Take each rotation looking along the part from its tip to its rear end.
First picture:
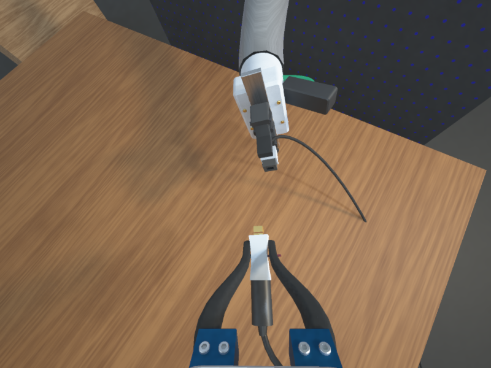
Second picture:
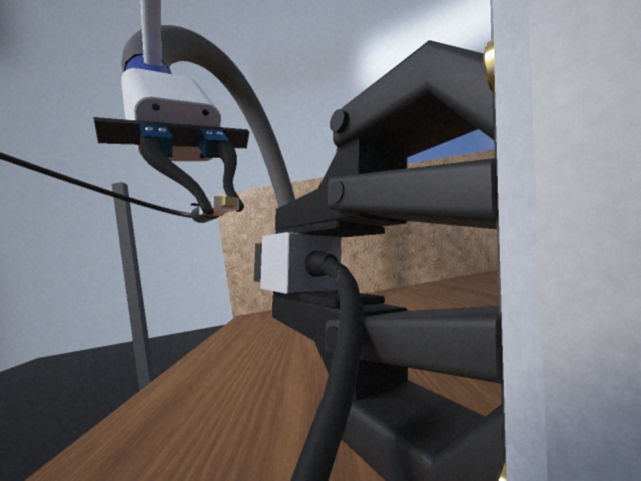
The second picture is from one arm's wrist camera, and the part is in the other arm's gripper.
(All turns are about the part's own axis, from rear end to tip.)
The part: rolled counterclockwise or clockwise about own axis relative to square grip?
Clockwise
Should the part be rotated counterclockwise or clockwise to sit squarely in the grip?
Counterclockwise
